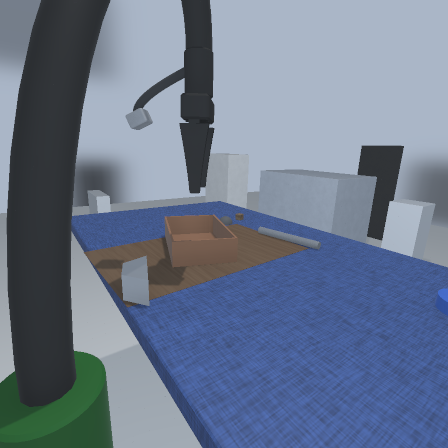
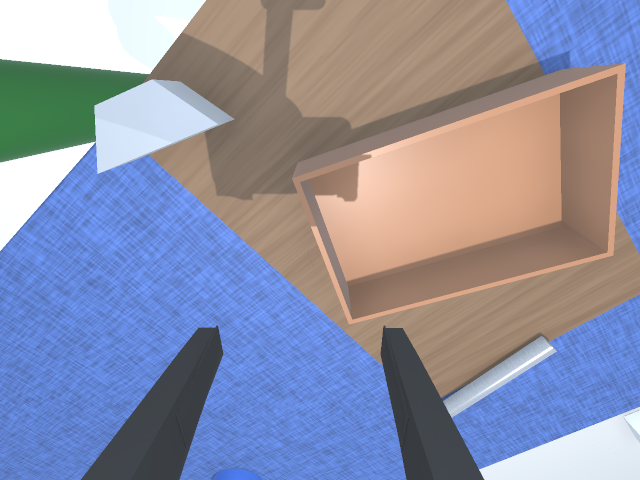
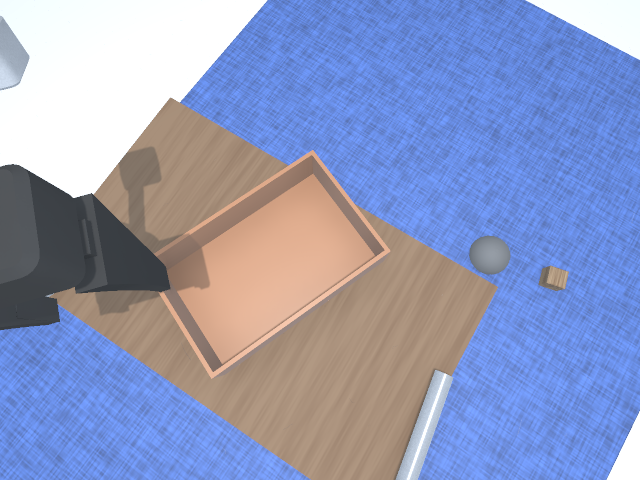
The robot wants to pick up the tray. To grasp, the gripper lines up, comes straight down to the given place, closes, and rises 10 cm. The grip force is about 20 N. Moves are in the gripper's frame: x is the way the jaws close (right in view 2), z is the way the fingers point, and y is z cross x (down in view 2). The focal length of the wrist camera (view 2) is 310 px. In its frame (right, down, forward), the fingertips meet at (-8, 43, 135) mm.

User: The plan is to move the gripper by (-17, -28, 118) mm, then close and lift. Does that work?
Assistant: Yes.
